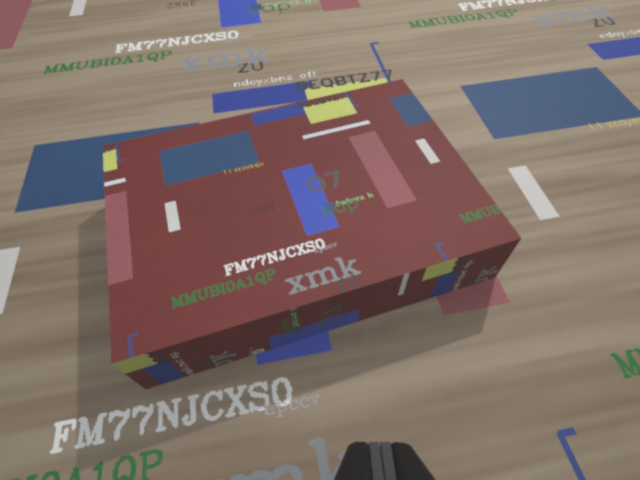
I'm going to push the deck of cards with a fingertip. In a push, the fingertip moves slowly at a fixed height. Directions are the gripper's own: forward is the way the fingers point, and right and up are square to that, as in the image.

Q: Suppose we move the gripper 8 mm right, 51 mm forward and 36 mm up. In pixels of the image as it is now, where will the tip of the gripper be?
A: (391, 209)

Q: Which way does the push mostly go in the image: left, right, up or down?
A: up

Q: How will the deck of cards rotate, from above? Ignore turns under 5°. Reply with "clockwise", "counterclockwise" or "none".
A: counterclockwise
